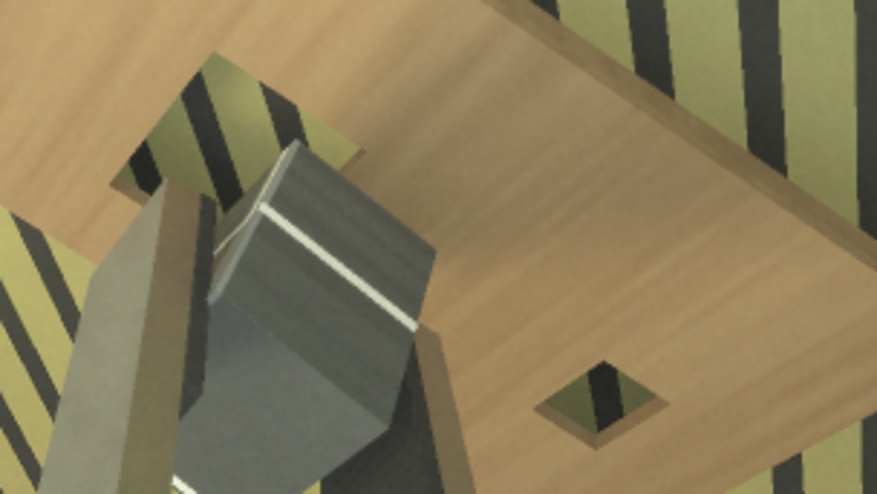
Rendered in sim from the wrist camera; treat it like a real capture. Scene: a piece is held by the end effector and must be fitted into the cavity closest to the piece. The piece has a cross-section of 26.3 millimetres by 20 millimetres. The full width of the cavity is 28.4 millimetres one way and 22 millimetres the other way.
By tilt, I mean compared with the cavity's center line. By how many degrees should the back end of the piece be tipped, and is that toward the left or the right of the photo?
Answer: 7°, toward the right.
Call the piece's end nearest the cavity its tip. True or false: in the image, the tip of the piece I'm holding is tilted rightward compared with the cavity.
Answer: True
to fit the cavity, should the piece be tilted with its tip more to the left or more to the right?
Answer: left
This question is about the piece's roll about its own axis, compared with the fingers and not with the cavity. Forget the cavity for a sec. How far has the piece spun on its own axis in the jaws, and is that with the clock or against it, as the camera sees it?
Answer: 2 degrees against the clock
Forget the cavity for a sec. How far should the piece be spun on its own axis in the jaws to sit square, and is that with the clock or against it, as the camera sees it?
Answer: 2 degrees with the clock
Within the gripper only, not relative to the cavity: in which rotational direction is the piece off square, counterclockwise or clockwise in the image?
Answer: Counterclockwise
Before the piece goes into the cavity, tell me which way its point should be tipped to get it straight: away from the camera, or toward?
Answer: Toward
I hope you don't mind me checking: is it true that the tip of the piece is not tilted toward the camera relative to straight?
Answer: Yes
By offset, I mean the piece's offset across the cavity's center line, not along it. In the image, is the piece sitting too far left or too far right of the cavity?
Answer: Right
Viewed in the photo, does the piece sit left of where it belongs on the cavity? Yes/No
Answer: No
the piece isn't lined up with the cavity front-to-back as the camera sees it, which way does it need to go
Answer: forward, toward the camera
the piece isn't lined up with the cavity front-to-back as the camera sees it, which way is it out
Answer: back, away from the camera
